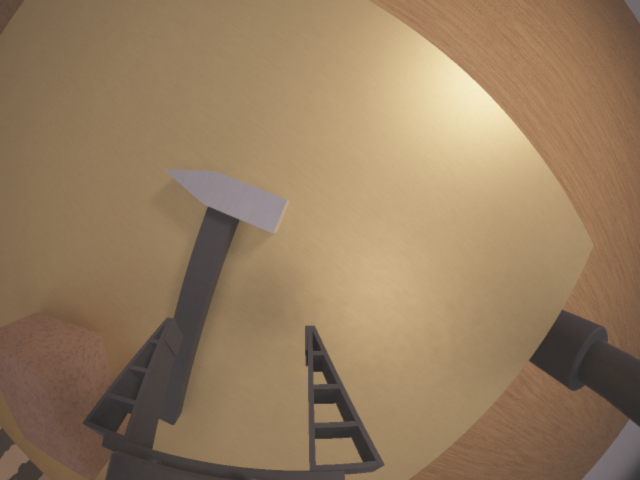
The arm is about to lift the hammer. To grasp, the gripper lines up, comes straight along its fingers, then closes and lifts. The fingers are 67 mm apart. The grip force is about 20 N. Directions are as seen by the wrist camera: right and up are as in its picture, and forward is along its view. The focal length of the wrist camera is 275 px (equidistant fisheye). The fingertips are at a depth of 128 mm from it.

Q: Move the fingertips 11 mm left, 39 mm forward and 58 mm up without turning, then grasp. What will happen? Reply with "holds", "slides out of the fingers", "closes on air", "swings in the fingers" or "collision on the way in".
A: slides out of the fingers

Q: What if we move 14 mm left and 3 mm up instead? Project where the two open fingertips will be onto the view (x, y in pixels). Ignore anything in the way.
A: [157, 319] and [277, 328]

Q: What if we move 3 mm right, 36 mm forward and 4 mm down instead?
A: [209, 318] and [313, 321]
